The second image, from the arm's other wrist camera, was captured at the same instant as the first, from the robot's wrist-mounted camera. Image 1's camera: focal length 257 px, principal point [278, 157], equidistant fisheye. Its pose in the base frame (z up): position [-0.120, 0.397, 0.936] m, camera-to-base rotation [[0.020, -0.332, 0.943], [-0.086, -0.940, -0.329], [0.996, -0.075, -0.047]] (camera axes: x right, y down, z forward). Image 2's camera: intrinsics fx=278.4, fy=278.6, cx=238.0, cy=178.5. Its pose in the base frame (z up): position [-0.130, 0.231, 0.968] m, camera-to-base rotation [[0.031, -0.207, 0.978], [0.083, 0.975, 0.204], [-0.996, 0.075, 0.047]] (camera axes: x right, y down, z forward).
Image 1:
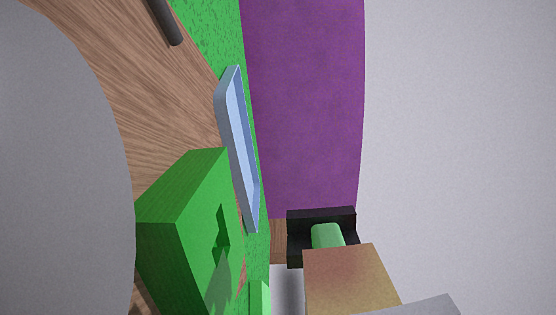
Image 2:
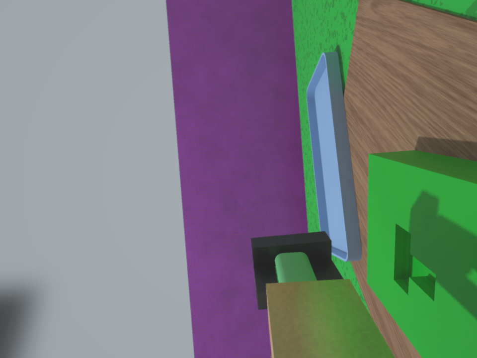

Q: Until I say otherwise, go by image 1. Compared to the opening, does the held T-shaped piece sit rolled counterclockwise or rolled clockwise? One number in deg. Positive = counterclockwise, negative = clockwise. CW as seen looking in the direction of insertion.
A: -4
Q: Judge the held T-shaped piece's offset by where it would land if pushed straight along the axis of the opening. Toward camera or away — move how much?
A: 1.6 mm away from the camera.
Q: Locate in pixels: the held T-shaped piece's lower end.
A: [287, 245]
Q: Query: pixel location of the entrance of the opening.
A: [220, 241]
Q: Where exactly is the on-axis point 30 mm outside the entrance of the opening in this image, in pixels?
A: [272, 239]
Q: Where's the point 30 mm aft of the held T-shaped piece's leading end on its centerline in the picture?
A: [342, 242]
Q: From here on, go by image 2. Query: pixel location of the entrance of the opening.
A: [412, 268]
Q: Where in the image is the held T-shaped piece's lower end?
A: [334, 272]
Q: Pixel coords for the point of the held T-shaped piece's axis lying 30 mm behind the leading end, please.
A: [272, 278]
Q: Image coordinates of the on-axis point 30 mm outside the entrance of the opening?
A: [350, 271]
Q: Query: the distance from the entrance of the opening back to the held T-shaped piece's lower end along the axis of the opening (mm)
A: 38.5 mm
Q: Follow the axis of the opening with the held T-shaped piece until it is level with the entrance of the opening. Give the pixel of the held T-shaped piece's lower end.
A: [417, 268]
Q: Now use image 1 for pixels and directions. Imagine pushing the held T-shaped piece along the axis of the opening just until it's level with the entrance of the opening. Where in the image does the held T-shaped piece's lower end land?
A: [219, 248]
